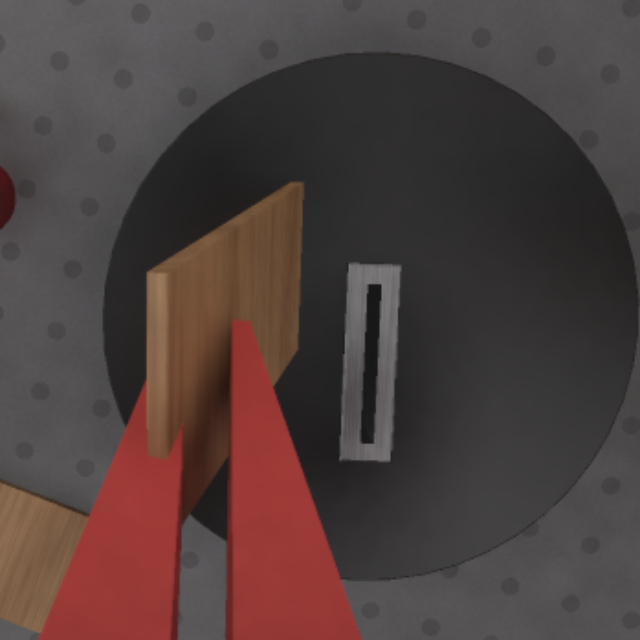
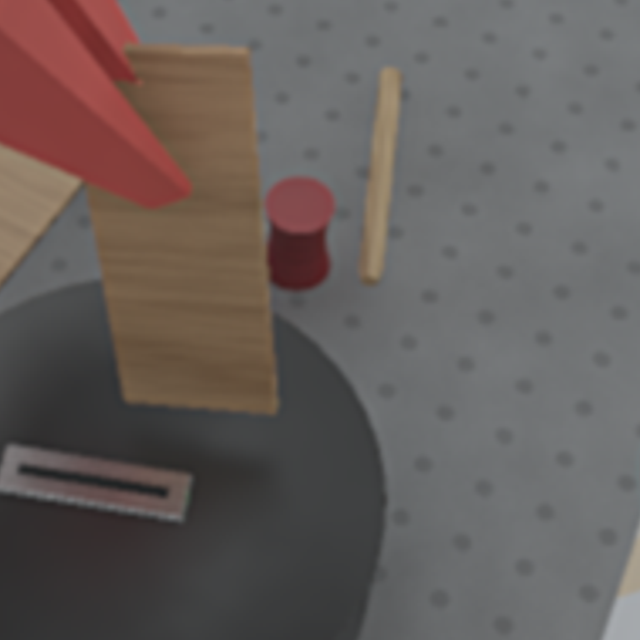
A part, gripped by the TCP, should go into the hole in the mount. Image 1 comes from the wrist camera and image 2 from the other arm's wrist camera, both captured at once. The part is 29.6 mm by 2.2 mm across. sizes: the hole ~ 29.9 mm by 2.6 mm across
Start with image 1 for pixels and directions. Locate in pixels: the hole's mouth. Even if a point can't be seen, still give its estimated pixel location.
(370, 364)

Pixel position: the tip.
(294, 267)

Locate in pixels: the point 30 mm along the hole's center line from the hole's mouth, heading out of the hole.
(400, 399)

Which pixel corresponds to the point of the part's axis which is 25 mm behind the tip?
(264, 299)

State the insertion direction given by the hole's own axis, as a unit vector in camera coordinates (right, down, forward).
[0.03, -0.12, 0.99]

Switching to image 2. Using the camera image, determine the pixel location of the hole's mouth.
(93, 480)

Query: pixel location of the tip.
(200, 404)

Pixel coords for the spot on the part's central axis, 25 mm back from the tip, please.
(187, 306)

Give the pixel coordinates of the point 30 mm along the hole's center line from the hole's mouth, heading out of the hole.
(77, 405)

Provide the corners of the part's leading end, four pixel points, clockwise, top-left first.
(127, 393), (277, 406), (275, 414), (125, 402)

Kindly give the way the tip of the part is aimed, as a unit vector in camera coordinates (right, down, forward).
[0.07, 0.72, 0.69]

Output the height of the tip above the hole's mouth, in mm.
9

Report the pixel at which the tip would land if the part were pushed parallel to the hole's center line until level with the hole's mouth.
(201, 425)

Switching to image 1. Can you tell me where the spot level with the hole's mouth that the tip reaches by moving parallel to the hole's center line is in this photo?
(290, 263)

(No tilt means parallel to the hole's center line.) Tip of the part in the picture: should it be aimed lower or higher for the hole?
lower

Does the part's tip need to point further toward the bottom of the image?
Yes

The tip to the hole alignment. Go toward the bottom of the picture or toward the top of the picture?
Down

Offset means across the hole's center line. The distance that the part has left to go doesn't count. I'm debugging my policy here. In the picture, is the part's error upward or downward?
Upward

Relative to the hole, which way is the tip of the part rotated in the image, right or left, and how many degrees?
Right, 15 degrees

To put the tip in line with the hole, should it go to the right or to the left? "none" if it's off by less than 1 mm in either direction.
Right

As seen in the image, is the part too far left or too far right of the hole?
Too far left

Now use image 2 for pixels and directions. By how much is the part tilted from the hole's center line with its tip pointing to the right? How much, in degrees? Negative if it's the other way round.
2
